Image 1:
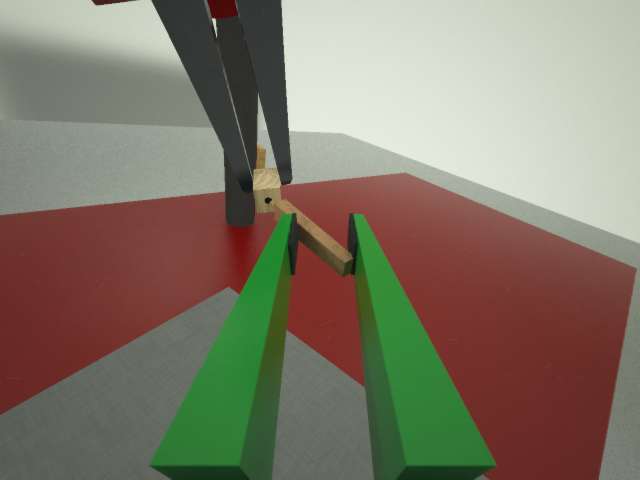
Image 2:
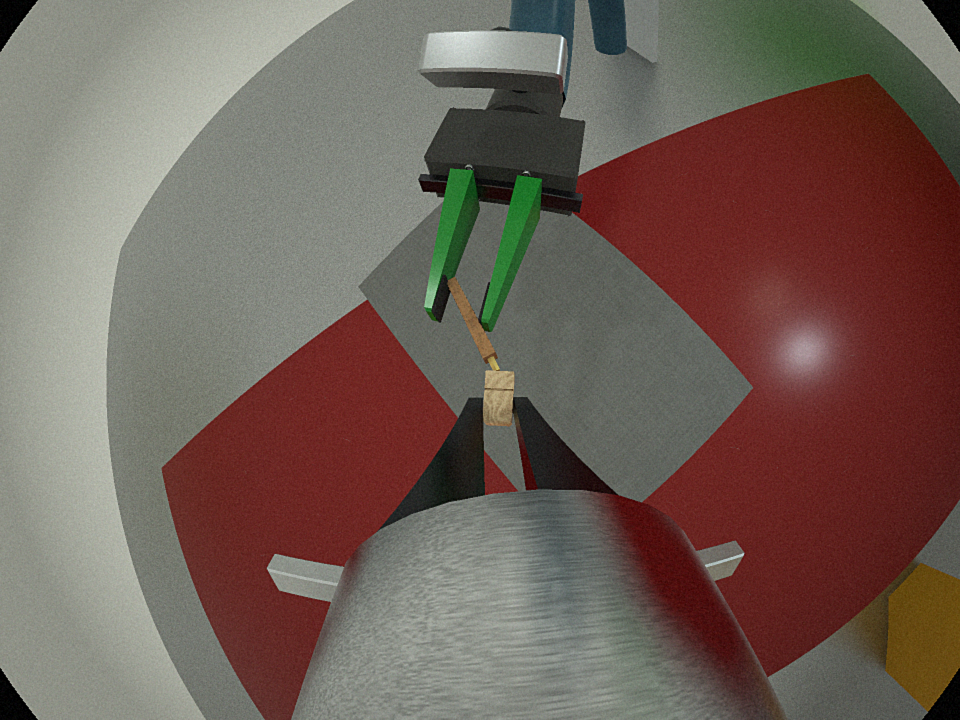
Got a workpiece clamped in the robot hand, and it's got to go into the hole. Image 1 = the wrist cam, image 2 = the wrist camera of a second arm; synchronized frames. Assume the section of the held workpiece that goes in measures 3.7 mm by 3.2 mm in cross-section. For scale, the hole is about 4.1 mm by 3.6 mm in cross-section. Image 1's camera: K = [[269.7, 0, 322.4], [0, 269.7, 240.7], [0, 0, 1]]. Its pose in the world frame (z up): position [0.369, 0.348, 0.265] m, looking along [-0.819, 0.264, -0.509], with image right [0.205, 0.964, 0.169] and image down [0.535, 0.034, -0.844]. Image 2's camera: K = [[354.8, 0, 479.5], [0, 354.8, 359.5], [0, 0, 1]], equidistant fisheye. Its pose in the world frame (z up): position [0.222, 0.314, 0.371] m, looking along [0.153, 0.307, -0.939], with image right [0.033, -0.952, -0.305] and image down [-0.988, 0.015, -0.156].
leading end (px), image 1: (272, 203)
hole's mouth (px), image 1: (268, 200)
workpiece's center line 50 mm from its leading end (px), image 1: (339, 259)
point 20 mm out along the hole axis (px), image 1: (269, 223)
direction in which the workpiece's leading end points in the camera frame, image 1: [-0.64, -0.53, 0.56]
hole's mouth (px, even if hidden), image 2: (500, 374)
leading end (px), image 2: (497, 371)
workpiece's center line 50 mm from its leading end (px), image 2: (456, 290)
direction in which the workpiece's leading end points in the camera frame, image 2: [0.42, 0.85, -0.33]
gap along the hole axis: 1.7 mm
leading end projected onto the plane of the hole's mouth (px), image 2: (496, 374)
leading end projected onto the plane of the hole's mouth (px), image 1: (272, 201)
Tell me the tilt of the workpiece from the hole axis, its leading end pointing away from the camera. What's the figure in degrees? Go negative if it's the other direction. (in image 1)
-1
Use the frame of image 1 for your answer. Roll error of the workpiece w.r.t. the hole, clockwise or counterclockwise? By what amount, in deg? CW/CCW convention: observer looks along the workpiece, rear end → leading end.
Can't tell exactly from this view: somewhere between 15° clockwise and 22° counterclockwise. I'd look again from closer, or from another side.
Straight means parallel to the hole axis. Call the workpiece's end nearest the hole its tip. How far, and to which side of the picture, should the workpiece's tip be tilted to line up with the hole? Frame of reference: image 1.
29° to the right
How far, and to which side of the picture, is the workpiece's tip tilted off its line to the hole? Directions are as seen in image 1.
29° to the left
